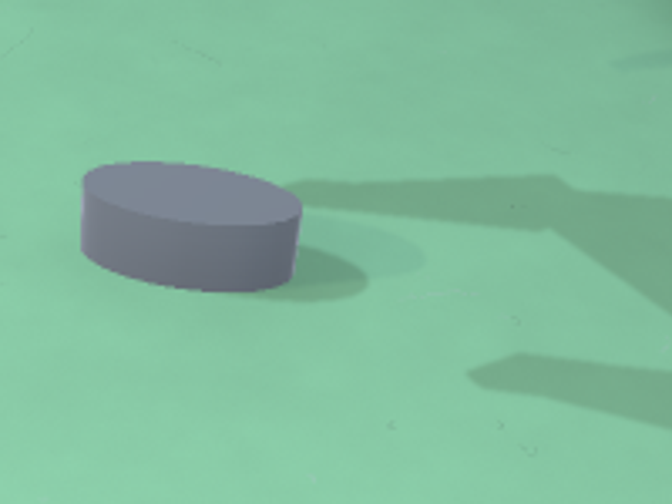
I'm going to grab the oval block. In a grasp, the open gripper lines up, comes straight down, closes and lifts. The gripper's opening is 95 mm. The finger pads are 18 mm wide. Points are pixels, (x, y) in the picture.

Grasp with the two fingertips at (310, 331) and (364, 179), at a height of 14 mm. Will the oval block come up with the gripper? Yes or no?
No
